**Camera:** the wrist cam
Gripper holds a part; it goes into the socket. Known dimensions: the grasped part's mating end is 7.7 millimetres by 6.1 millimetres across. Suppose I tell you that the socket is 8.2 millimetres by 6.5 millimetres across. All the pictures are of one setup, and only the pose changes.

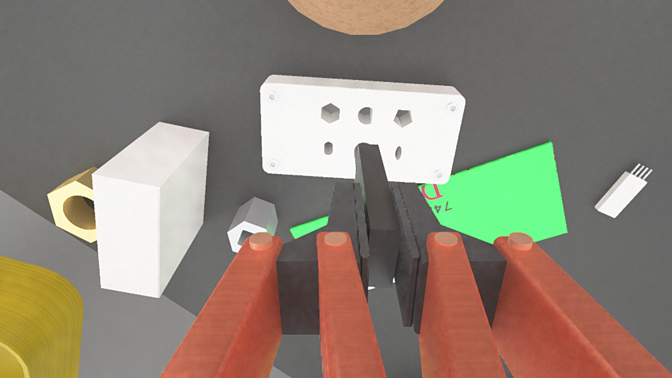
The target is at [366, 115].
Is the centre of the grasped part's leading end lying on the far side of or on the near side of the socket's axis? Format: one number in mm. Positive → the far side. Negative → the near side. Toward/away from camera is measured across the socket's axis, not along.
6.6
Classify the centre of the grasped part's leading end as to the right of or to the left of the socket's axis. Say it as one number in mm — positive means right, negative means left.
-2.8
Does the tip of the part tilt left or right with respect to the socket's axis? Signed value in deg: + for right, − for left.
-2
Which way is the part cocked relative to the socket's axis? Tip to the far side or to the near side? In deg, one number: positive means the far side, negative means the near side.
1
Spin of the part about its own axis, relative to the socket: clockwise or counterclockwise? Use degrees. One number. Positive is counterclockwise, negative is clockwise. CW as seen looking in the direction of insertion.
0
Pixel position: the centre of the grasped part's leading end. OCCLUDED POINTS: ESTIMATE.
[363, 151]
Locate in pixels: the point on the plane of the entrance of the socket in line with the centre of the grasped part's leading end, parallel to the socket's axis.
[361, 130]

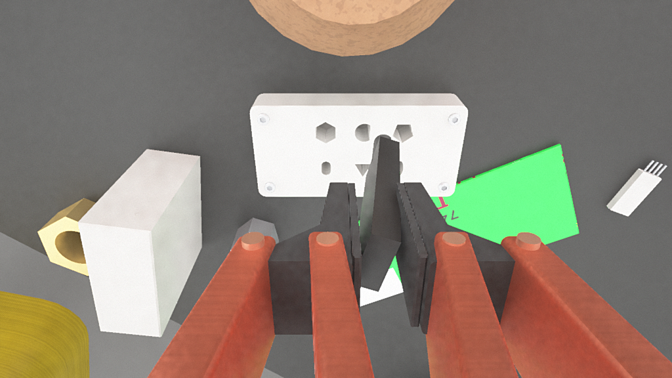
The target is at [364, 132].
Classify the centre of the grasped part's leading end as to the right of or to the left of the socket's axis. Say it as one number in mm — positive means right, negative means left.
6.8
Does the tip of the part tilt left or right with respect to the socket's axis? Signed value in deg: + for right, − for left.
7
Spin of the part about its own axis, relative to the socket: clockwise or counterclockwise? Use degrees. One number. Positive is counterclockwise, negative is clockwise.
-15
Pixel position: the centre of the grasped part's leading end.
[383, 142]
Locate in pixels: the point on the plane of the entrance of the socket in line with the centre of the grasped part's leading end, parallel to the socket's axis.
[380, 131]

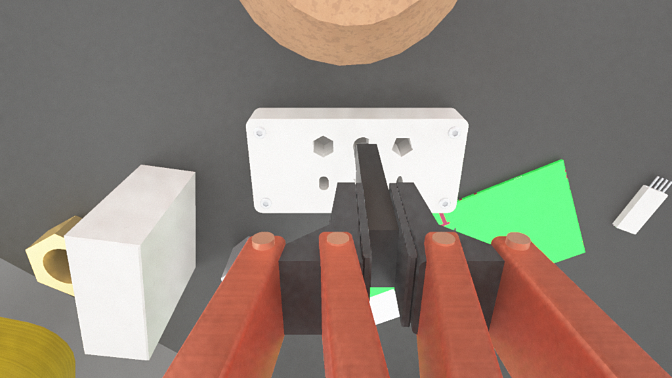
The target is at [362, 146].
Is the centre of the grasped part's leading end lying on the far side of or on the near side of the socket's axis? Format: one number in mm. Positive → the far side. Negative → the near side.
0.0
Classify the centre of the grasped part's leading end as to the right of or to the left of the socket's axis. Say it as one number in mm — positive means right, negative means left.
0.0
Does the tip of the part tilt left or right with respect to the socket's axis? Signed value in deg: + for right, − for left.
0
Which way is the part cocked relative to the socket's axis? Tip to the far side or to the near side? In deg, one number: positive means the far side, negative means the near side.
0
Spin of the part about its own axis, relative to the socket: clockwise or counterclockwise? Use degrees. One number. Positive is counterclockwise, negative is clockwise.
0
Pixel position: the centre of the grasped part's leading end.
[363, 151]
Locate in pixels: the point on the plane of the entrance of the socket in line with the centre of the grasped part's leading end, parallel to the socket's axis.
[362, 146]

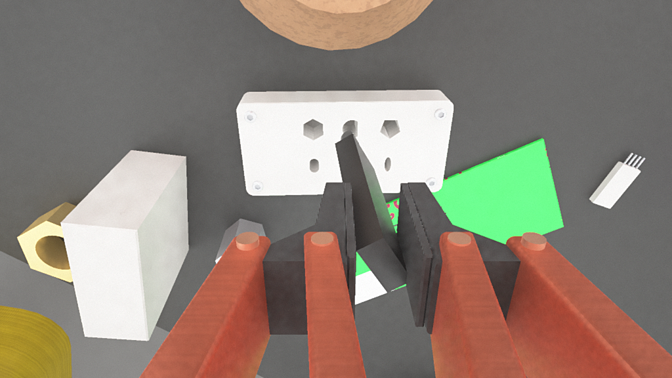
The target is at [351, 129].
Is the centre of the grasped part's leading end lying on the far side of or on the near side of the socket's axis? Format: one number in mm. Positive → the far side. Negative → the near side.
-1.1
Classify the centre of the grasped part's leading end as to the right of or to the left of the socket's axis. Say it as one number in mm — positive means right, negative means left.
-1.5
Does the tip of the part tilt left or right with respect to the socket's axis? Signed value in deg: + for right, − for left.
-2
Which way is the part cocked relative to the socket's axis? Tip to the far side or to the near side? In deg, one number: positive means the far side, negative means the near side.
-4
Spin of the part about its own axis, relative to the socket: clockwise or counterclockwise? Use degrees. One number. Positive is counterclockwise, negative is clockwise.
30
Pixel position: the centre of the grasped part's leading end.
[350, 138]
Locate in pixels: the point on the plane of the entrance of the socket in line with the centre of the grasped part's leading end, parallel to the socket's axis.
[348, 127]

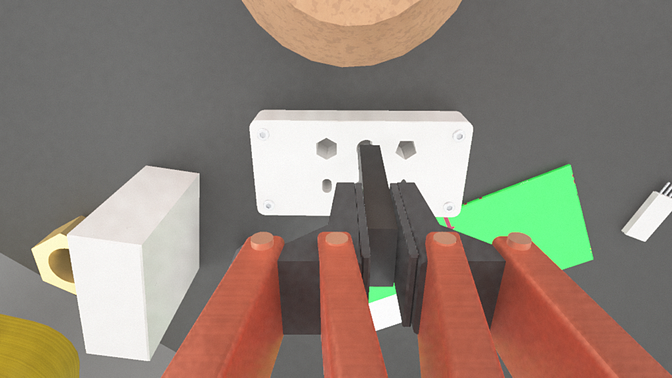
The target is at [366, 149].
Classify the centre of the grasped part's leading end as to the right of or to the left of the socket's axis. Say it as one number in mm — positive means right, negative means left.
0.1
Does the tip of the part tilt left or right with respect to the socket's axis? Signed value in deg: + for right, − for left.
0
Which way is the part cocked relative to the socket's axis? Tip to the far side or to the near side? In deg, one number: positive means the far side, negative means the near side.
0
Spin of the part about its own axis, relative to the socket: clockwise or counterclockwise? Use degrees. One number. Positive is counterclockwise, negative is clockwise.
0
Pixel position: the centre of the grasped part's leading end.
[366, 152]
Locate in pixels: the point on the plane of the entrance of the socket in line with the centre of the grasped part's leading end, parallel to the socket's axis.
[366, 149]
